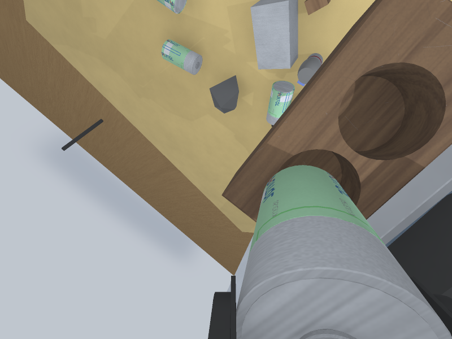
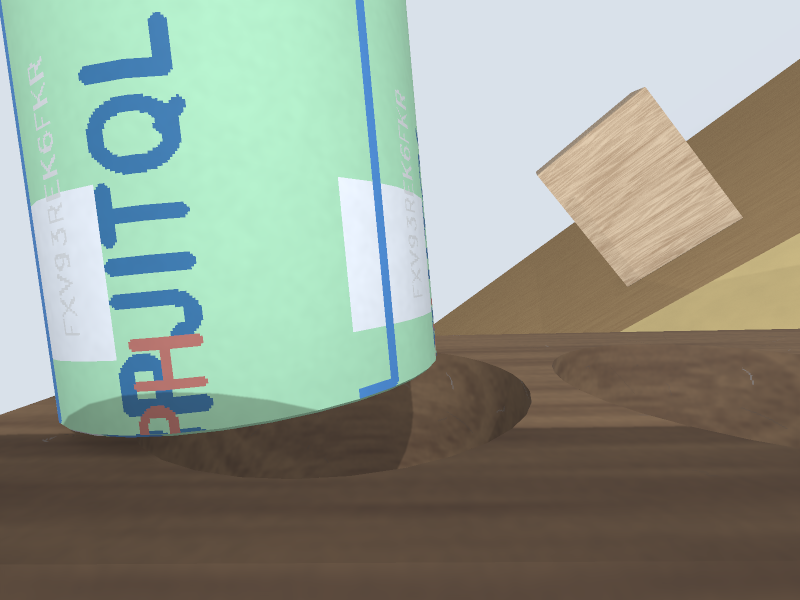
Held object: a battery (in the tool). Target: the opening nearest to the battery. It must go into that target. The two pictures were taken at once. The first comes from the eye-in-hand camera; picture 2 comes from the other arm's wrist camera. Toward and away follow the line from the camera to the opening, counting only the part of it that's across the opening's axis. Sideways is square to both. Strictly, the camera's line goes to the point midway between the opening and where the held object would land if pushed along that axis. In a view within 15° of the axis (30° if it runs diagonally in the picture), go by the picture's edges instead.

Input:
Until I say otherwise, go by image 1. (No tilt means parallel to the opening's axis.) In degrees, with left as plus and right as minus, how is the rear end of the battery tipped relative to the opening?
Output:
+3.9°
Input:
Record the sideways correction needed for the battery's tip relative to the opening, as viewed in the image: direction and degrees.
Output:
Left, 3.9°
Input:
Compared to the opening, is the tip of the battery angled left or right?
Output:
Right.
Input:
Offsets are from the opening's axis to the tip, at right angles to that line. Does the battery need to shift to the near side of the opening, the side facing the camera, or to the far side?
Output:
near
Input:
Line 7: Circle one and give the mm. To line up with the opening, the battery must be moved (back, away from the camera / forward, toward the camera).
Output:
Forward, toward the camera, 2 mm
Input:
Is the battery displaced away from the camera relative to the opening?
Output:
Yes
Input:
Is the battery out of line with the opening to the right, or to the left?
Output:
left
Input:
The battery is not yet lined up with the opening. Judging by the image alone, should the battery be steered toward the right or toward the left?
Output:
Toward the right
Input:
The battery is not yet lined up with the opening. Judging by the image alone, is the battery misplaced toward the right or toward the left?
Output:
Toward the left
